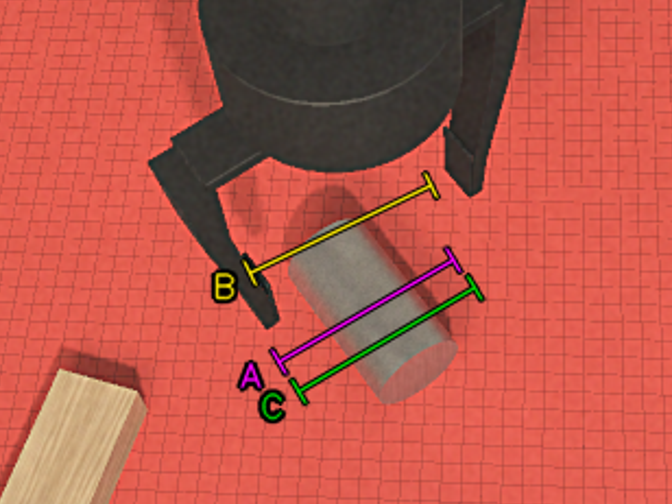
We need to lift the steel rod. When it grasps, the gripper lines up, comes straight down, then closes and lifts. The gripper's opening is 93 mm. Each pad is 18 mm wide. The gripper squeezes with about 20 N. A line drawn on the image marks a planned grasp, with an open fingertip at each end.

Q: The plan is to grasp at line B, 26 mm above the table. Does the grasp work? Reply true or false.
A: false
